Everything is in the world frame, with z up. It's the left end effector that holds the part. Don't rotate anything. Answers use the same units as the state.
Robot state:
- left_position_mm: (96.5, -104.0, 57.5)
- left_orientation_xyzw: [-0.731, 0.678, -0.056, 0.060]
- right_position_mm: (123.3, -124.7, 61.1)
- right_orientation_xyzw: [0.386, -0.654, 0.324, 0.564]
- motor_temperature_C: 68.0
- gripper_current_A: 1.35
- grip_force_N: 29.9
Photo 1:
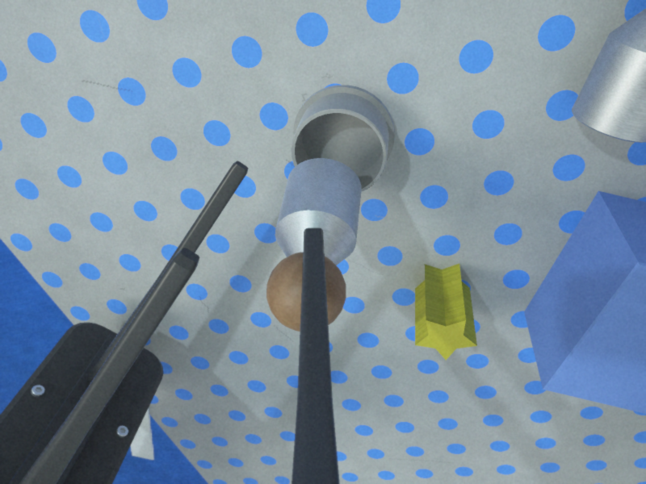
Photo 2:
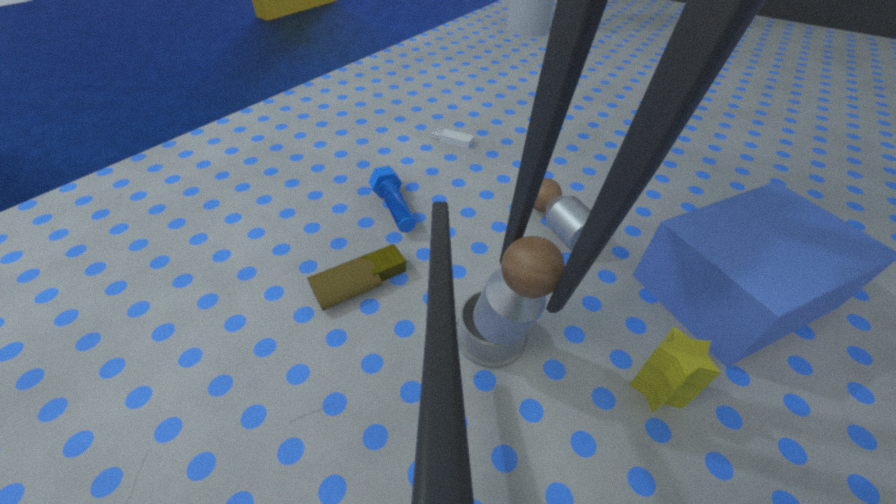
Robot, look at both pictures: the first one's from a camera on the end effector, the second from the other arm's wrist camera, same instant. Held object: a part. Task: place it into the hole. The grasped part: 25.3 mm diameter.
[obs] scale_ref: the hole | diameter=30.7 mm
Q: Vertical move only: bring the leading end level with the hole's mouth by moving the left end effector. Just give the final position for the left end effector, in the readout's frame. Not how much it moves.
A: (96.5, -104.0, 48.6)
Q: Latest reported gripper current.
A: 1.35 A
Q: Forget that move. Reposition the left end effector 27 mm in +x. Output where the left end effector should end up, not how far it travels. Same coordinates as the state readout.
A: (123.5, -104.0, 57.5)
